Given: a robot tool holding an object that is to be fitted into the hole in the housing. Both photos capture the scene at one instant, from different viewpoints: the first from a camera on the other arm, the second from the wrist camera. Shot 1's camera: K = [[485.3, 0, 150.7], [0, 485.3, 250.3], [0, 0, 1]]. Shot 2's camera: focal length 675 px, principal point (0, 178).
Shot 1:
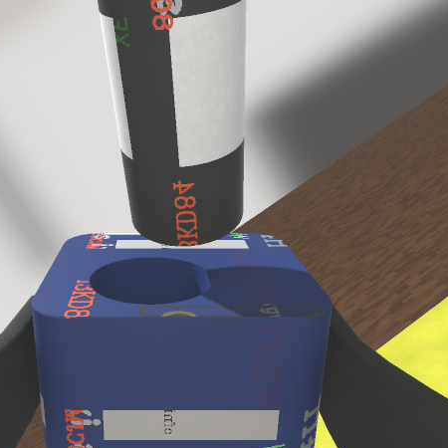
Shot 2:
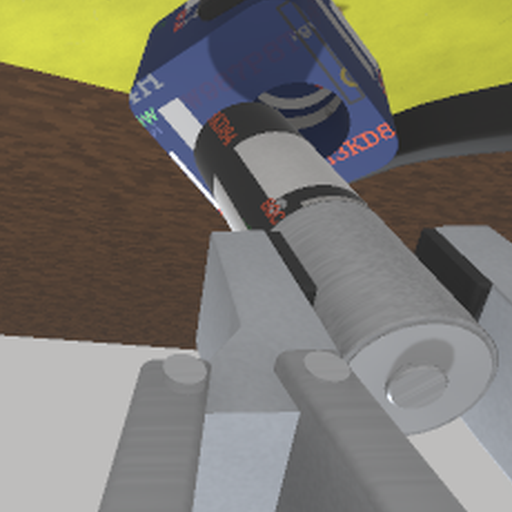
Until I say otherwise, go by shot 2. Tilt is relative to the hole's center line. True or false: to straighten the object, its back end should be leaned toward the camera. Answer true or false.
false

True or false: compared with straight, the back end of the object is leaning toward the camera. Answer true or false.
true

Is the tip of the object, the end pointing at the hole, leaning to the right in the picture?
No

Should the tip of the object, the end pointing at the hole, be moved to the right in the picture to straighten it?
Yes

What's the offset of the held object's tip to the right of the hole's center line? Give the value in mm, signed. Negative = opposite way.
-11

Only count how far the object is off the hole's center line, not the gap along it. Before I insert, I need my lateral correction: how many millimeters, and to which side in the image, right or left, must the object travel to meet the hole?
11 mm, right
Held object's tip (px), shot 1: (186, 213)
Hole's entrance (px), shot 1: (150, 278)
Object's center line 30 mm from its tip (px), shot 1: (175, 50)
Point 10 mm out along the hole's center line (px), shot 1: (150, 224)
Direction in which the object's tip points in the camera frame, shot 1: [0.10, 0.78, 0.62]
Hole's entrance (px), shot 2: (295, 126)
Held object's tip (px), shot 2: (241, 145)
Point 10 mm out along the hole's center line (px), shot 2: (296, 150)
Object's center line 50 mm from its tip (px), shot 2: (343, 285)
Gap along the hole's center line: 10 mm
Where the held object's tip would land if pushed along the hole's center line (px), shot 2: (243, 123)
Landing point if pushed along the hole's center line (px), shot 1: (185, 261)
